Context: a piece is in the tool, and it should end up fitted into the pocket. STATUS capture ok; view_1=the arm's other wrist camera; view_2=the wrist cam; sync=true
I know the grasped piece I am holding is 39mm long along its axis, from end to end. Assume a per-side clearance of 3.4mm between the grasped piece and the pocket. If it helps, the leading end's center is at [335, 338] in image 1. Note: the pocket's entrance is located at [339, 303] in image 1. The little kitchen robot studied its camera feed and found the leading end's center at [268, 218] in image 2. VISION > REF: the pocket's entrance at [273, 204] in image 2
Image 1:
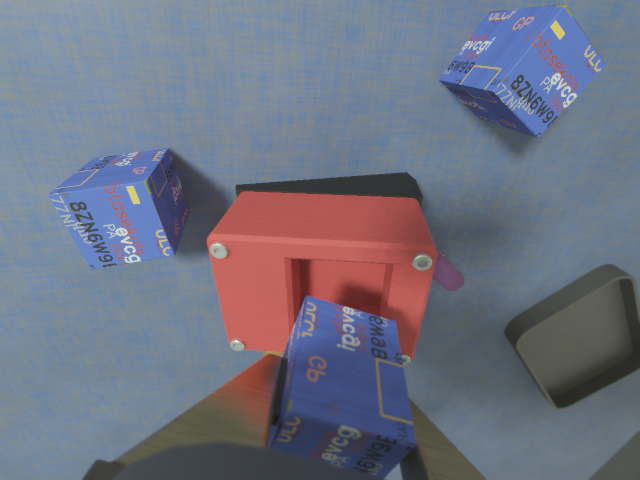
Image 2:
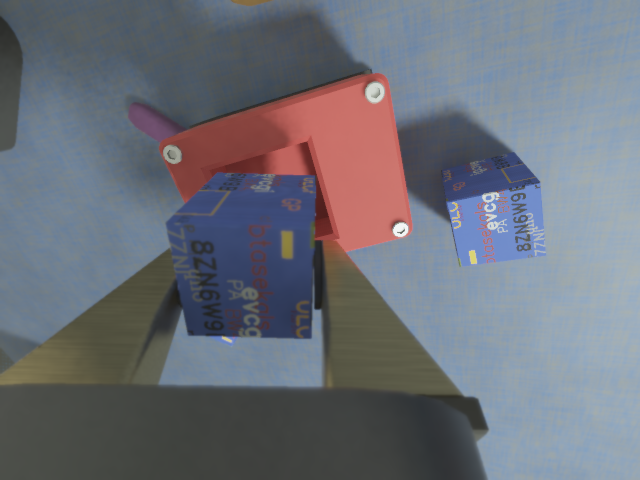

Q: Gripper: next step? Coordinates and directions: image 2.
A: Turn the piece 17 deg counterclockwise, as seen from its back end. Then slide it straight in.
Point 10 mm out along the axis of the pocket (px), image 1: [338, 322]
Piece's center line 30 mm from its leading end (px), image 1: [332, 423]
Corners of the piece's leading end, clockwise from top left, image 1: [307, 295], [393, 320], [360, 374], [284, 353]
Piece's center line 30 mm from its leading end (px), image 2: [252, 265]
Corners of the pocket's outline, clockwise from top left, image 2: [207, 171], [307, 142], [334, 235], [245, 258]
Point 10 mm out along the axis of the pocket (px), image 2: [270, 214]
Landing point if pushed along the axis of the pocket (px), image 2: [274, 202]
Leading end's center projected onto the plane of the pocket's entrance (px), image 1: [338, 305]
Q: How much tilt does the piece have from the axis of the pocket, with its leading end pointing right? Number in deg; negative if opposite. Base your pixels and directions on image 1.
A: -1
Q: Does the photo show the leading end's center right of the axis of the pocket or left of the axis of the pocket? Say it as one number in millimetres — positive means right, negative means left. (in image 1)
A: -0.5
